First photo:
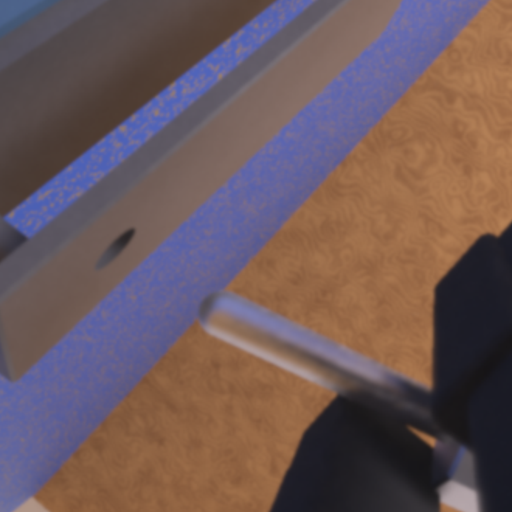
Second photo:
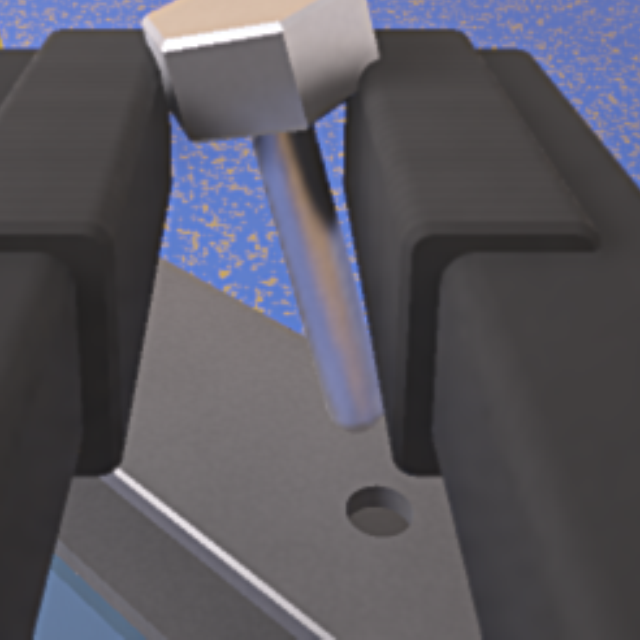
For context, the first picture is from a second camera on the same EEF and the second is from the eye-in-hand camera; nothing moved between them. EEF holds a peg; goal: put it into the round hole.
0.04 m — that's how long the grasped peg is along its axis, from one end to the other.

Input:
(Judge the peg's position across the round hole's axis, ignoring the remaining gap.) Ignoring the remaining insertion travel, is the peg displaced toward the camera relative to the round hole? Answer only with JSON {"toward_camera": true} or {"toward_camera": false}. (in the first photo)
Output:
{"toward_camera": true}

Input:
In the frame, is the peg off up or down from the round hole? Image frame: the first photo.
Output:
up

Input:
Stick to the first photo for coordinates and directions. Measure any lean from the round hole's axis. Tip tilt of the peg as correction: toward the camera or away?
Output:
As correction, the tip should be tilted 5° toward the camera.

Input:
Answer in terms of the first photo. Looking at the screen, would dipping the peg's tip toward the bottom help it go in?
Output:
No
